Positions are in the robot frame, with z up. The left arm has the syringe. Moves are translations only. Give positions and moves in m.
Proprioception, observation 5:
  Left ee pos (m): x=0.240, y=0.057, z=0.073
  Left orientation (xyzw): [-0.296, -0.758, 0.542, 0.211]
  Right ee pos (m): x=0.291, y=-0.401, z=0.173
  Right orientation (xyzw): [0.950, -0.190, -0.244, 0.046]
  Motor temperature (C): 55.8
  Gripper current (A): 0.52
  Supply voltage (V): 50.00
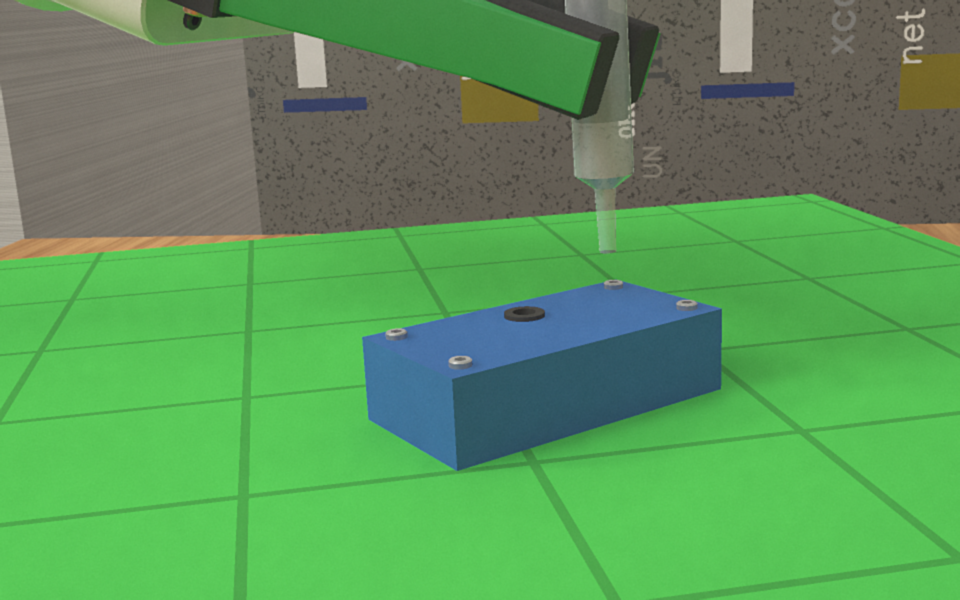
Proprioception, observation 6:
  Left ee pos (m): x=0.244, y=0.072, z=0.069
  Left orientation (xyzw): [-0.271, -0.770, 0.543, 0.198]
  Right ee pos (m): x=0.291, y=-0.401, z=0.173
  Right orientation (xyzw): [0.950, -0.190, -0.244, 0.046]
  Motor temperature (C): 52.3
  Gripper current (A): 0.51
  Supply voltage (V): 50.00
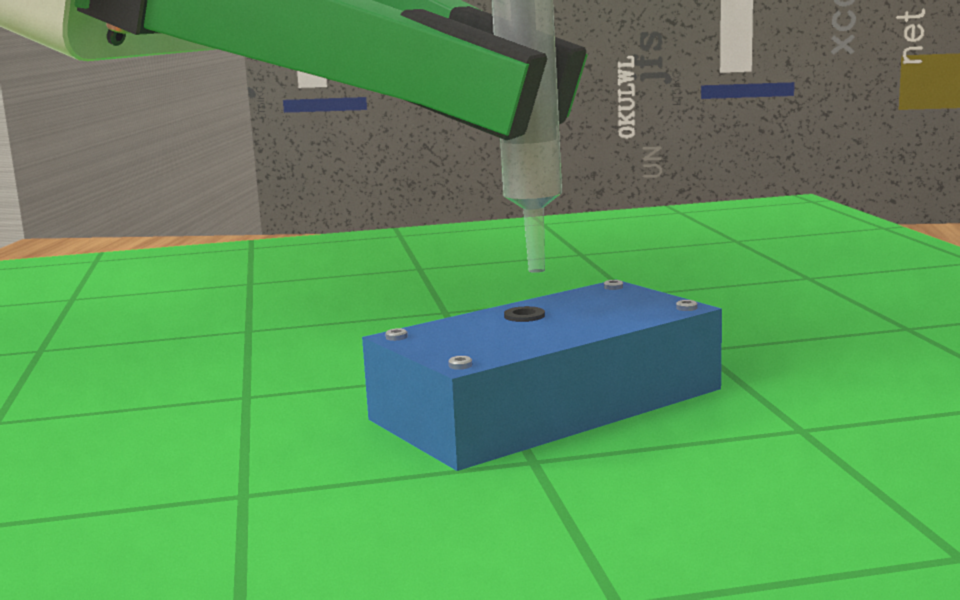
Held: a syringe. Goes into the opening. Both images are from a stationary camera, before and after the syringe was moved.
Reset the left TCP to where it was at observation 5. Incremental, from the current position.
x=-0.004, y=-0.015, z=0.004
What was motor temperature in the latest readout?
52.3 C
